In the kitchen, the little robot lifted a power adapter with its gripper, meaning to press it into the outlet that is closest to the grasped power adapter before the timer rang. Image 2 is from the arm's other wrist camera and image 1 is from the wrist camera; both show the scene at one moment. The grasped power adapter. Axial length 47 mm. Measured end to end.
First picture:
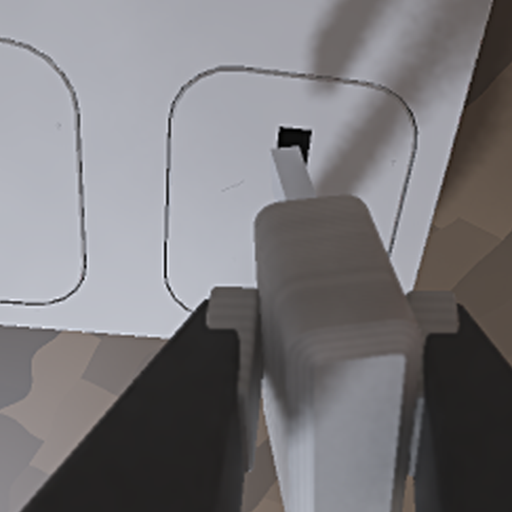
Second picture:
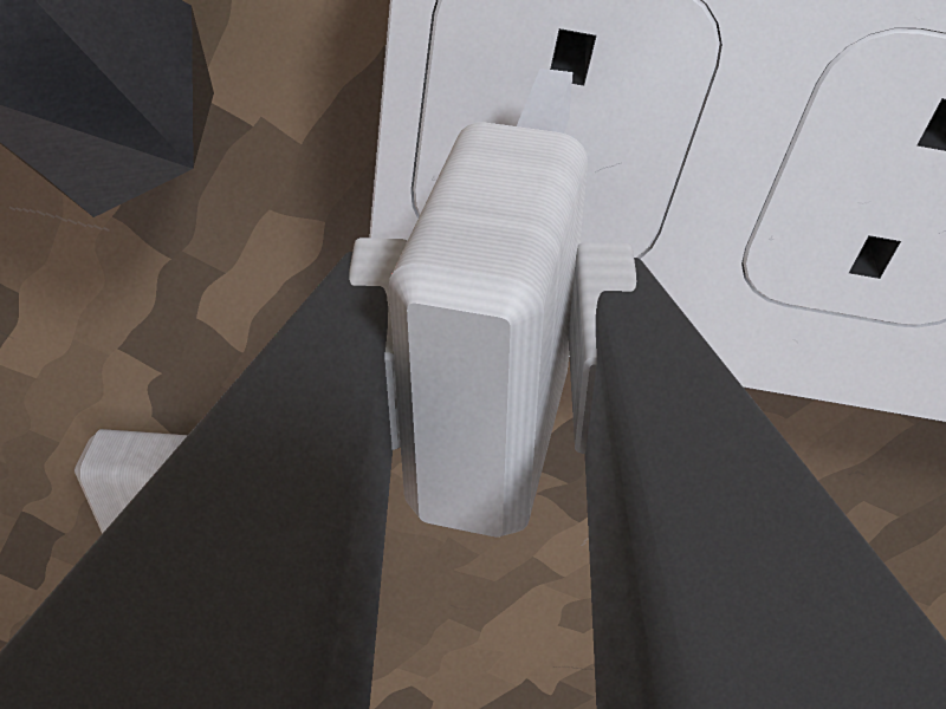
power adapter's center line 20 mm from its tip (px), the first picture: (310, 314)
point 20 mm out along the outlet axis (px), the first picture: (286, 292)
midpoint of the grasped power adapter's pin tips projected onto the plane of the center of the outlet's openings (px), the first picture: (285, 207)
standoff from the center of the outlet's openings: 6.8 mm
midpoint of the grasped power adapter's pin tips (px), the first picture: (286, 232)
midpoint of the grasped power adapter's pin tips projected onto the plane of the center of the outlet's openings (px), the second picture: (552, 139)
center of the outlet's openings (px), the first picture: (284, 213)
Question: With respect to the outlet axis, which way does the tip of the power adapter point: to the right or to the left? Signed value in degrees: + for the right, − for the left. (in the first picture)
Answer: -8
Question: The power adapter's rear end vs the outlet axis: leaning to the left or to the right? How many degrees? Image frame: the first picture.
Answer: 8° right
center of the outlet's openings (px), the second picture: (554, 132)
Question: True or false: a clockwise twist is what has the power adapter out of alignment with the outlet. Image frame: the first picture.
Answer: False
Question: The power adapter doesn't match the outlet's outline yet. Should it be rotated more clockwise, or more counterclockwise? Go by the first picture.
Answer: It should be rotated more clockwise.
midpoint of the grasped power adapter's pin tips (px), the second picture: (550, 167)
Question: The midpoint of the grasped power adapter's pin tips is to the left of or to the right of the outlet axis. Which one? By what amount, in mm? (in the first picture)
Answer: 0.2 mm right
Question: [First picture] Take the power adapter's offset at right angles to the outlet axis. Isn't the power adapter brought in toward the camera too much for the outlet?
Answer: Yes
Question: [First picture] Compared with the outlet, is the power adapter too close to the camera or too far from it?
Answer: Too close
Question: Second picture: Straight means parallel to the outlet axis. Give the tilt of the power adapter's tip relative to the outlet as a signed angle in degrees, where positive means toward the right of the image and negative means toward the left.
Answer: +8°
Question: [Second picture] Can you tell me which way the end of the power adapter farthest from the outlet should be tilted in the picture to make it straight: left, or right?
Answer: Right
